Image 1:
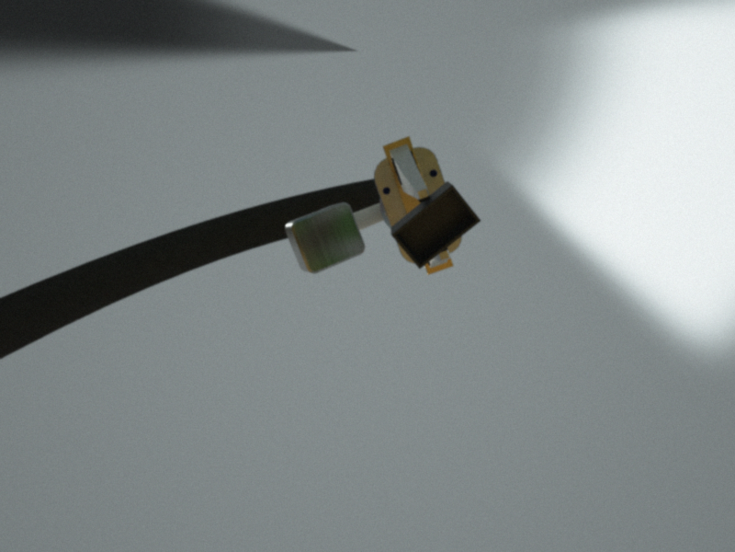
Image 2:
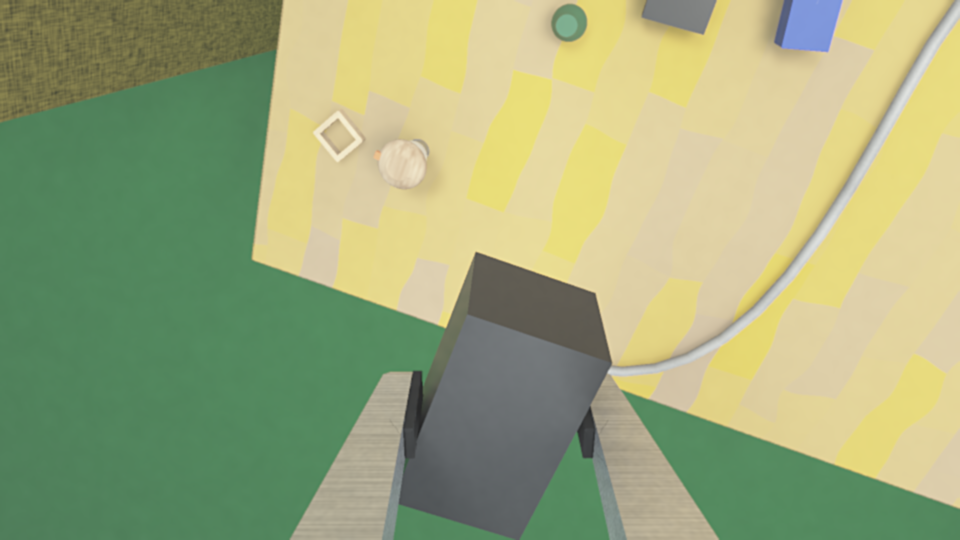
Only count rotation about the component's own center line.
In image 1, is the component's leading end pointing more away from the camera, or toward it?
toward
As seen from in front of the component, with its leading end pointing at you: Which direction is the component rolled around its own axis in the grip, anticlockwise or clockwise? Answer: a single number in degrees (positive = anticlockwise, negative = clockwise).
+20
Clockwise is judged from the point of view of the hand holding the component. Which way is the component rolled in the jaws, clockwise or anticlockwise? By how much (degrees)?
clockwise, 20°
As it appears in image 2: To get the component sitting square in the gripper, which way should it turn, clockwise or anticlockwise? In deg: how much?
anticlockwise, 20°
